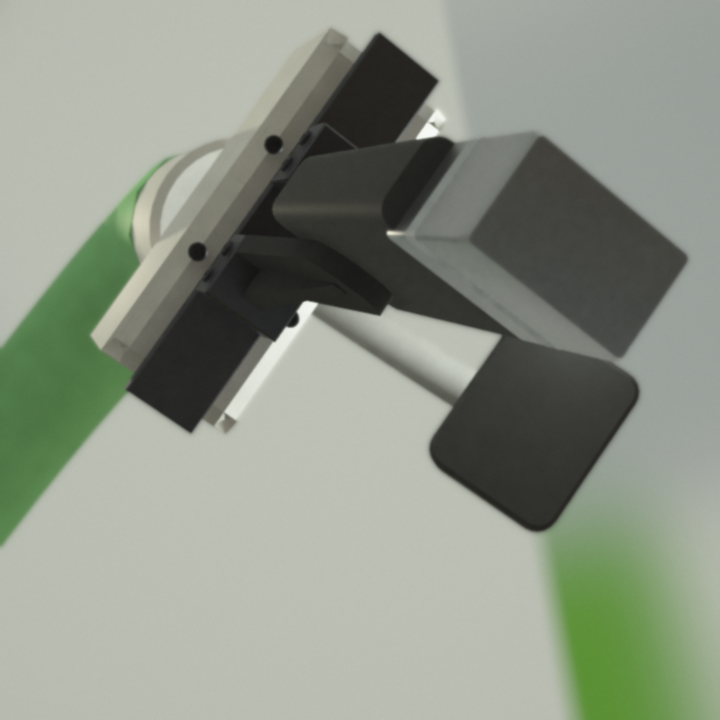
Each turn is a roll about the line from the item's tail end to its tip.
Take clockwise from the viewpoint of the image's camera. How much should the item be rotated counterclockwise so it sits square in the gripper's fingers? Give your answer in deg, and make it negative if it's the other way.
0
